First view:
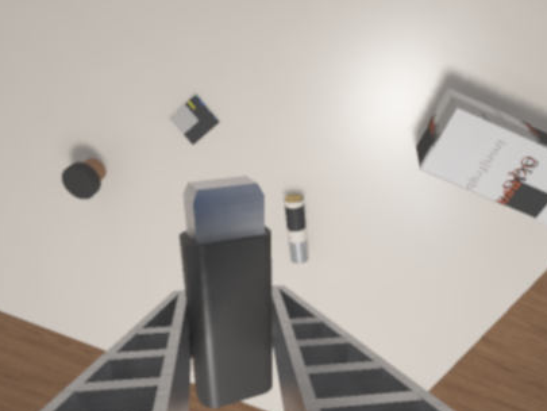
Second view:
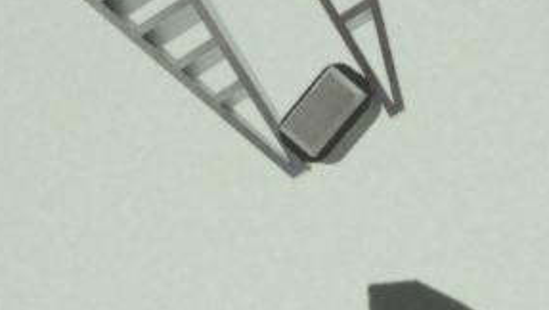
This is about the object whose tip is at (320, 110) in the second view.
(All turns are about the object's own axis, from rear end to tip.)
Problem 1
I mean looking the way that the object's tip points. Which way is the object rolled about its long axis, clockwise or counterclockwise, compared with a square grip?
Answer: Clockwise
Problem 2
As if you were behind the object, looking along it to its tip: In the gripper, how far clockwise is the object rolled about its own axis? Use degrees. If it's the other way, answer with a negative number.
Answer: 18
